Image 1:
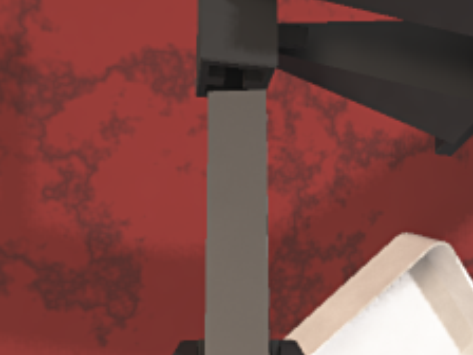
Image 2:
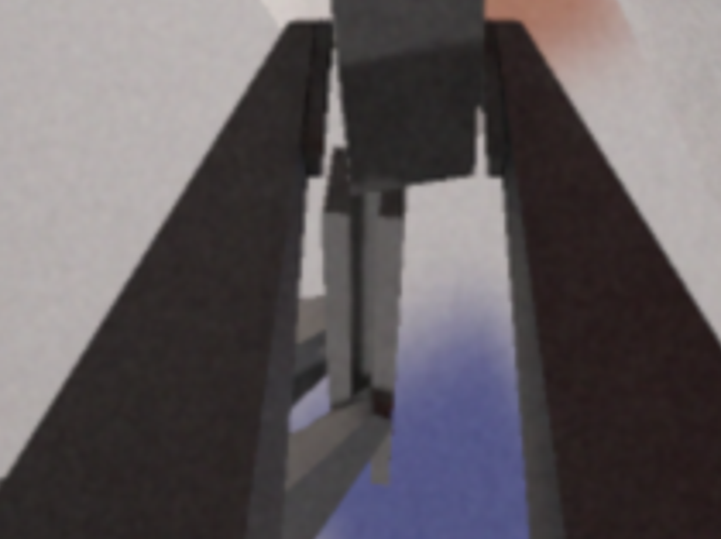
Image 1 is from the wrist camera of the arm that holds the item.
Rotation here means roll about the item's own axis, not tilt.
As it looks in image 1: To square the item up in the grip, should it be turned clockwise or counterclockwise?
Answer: Clockwise
